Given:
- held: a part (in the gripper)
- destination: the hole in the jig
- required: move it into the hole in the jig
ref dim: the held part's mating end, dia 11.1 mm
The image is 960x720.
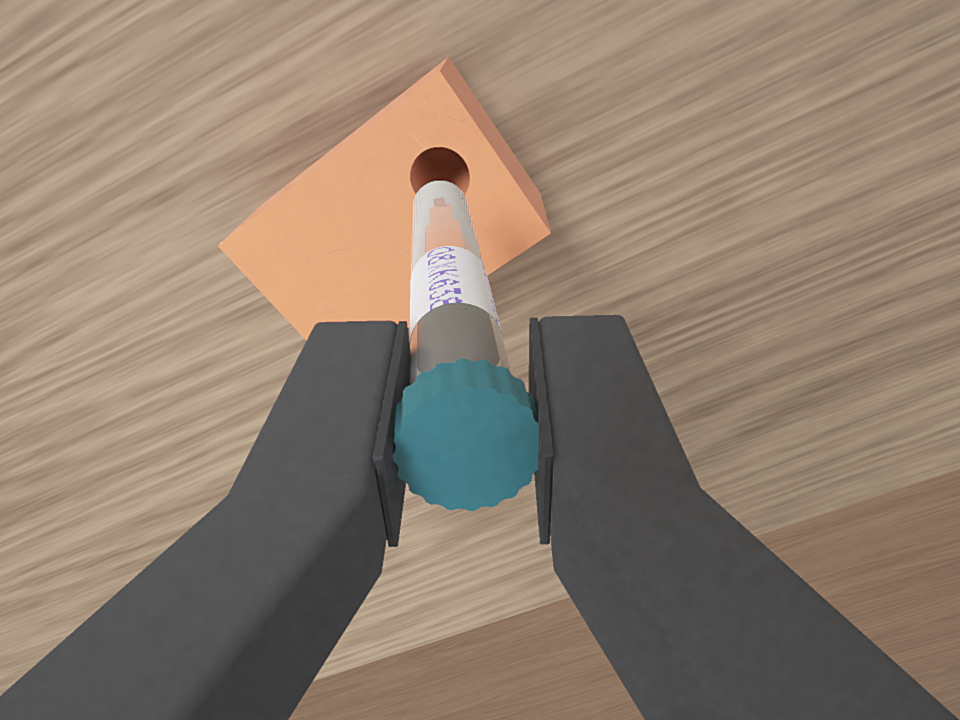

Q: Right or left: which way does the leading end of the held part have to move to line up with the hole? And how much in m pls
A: left, 0.0022 m
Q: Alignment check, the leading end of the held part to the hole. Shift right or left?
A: left
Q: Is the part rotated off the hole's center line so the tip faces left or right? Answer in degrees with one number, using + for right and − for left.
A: -5
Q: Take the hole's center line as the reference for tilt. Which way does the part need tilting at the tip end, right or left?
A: Right
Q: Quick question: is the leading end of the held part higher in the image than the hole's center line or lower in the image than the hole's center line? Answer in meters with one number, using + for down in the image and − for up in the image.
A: -0.0018
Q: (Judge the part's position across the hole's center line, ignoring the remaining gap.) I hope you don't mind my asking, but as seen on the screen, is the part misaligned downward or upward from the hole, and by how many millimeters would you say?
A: Upward, 1.8 mm
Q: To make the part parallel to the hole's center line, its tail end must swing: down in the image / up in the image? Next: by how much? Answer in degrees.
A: down, 1°
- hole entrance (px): (439, 177)
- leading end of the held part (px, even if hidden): (440, 207)
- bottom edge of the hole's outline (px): (440, 207)
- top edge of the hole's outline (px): (439, 146)
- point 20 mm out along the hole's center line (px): (434, 199)
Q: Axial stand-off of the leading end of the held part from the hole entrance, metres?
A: Hard to tell when looking along the axis: probably 0.0210 to 0.0390 m. A look from the side would settle it.
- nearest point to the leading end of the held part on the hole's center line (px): (429, 216)
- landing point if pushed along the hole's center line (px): (448, 170)
